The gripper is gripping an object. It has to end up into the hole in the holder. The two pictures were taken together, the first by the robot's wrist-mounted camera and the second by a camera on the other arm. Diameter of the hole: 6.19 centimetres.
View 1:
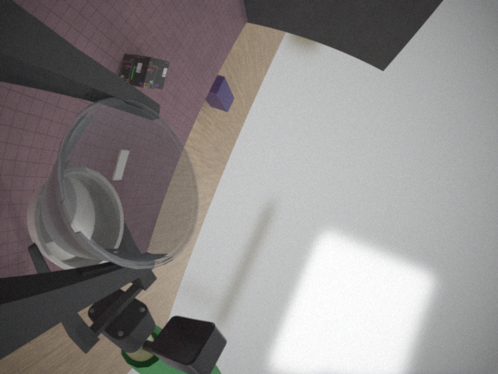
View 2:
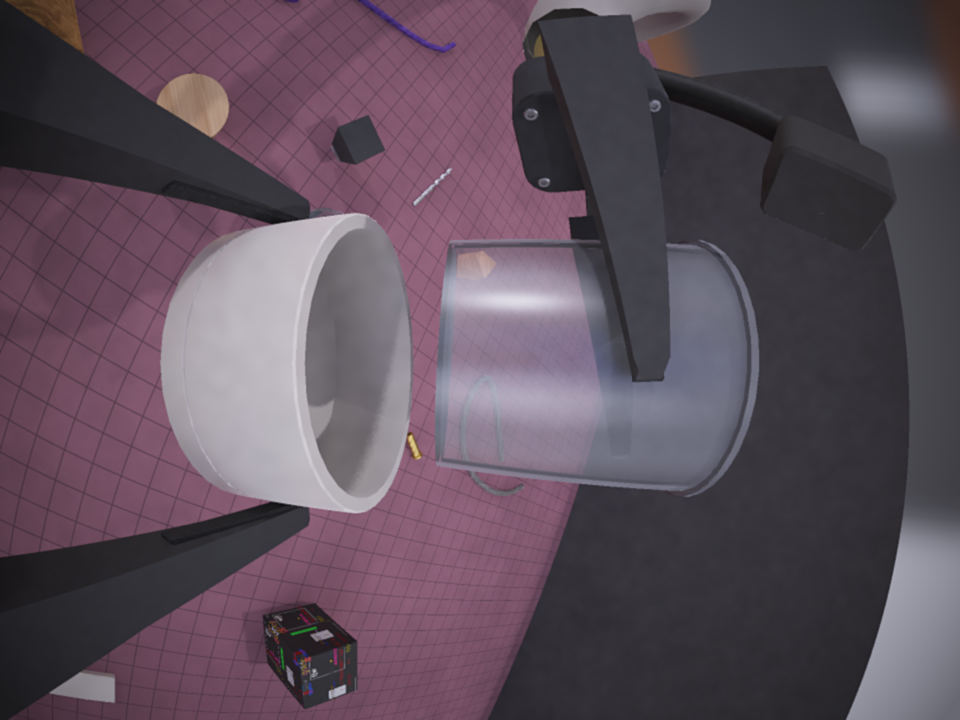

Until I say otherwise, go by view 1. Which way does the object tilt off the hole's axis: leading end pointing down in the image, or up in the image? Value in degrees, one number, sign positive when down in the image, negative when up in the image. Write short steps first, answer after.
Leading end at [83, 209]
50 mm back along its center line: [126, 185]
If it were straight, that would be at [129, 206]
The difference has a component of 21.3 px up in the image
At about 2.45 px/mm, that's 21.3 / 2.45 = 8.7 mm
Its tail end leans asin(8.7 / 50) = 10° that way, so its leading end points down in the image
So: 10
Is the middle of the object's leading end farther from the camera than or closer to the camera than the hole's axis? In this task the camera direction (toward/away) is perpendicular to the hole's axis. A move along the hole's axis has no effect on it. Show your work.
View 1: leading end at [83, 209], hole at [82, 220]
View 2: leading end at [444, 353], hole at [372, 363]
Let g be the gap along the axis, d the offset away from view 1's camera, and s the offset downward in view 1
s ≈ -6.2 mm
In view 1 it looks 0.4 mm out along the axis: 0.39 g + 0.92 d + 0.05 s = 0.4
In view 2 it looks 17.2 mm out along the axis: 0.93 g - 0.16 d - 0.33 s = 17.2
Solving: g = 15.3 mm, d = -5.7 mm
So: Closer
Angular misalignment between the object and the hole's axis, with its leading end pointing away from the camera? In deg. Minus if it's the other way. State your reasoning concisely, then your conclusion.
Leading end at [83, 209]
50 mm back along its center line: [126, 185]
If it were straight, that would be at [129, 206]
The difference has a component of 1.6 px closer to the camera
At about 1.92 px/mm, that's 1.6 / 1.92 = 0.8 mm
Its tail end leans asin(0.8 / 50) = 1° that way, so its leading end points farther from the camera
So: 1
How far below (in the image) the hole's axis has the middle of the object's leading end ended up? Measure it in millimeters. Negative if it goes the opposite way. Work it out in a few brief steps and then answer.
Leading end at [83, 209], hole at [82, 220]
Gap along the axis ≈ 15.3 mm
Pushed straight in, it lands at [74, 210]
Its miss has a component of 9.9 px up in the image
Scale that way ≈ 1.6 px/mm
Offset = 9.9 / 1.6 = 6.2 mm
So: -6.2
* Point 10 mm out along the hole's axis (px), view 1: [88, 220]
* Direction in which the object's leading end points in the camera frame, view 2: [-1.00, -0.06, -0.04]
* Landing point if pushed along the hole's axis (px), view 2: [384, 353]
